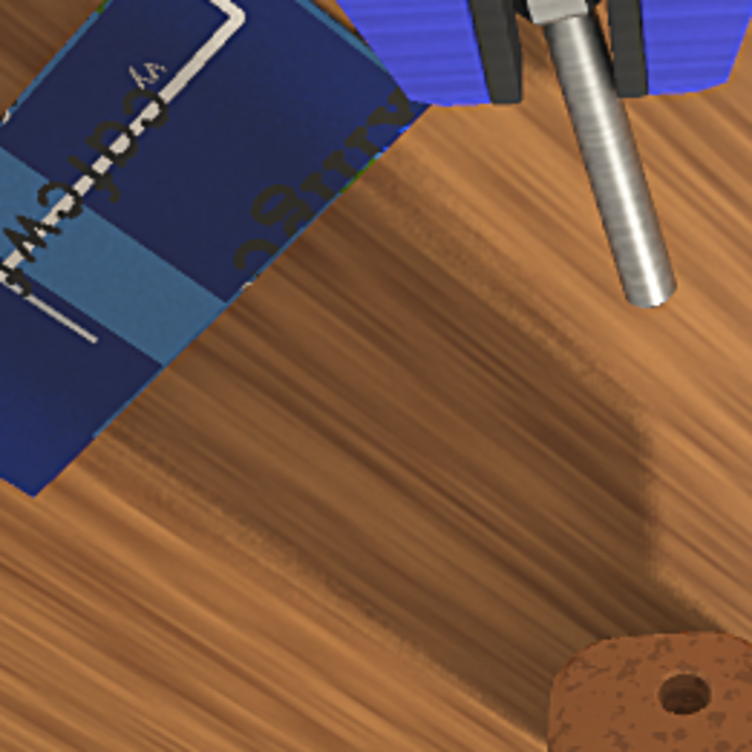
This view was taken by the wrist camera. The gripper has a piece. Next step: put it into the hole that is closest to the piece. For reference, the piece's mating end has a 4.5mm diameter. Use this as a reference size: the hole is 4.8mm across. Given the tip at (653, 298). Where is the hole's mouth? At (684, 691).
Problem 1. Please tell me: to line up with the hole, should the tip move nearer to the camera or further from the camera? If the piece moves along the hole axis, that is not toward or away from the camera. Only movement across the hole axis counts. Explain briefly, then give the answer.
Tip at (653, 298), hole at (684, 691)
Gap along the axis ≈ 39.7 mm
Pushed straight in, it lands at (677, 640)
Its miss has a component of 51.4 px further from the camera
Scale that way ≈ 8.27 px/mm
Offset = 51.4 / 8.27 = 6.2 mm
So: nearer

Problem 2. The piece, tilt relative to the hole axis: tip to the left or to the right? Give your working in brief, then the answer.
Tip at (653, 298)
20 mm back along its center line: (592, 95)
If it were straight, that would be at (638, 88)
The difference has a component of 46.8 px to the left
At about 12.69 px/mm, that's 46.8 / 12.69 = 3.7 mm
Its rear end leans asin(3.7 / 20) = 11° that way, so its tip points to the right
So: right
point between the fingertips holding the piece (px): (569, 78)
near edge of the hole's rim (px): (685, 712)
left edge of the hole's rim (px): (658, 693)
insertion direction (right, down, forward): [0.05, 0.89, 0.46]
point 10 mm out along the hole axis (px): (678, 611)
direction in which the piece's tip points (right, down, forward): [0.23, 0.86, 0.45]
